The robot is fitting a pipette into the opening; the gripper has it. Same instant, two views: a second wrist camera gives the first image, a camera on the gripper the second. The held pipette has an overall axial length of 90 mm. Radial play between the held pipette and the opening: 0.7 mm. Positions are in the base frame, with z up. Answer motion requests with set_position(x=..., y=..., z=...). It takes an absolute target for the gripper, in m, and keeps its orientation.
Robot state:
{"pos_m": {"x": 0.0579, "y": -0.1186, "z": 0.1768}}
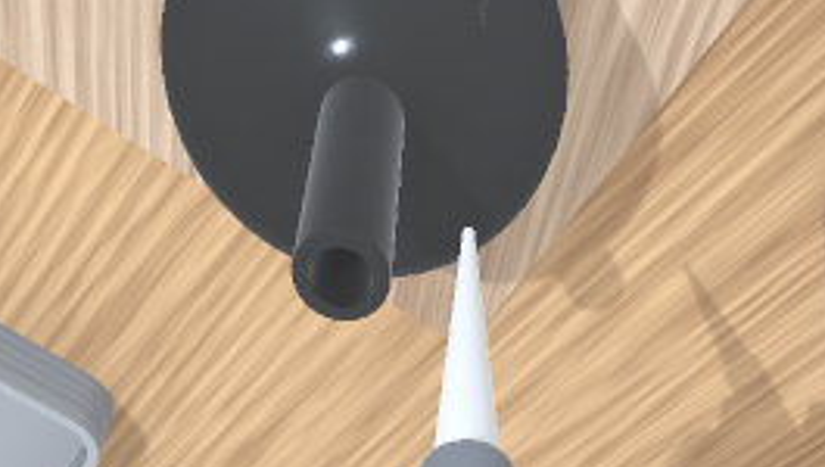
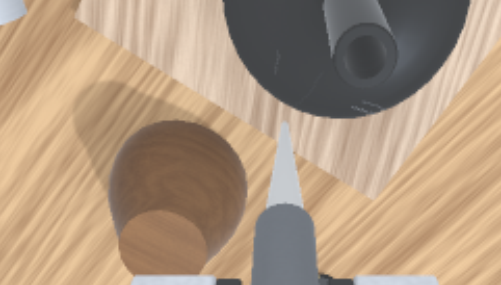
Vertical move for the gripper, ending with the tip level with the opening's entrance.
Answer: set_position(x=0.0579, y=-0.1186, z=0.1704)
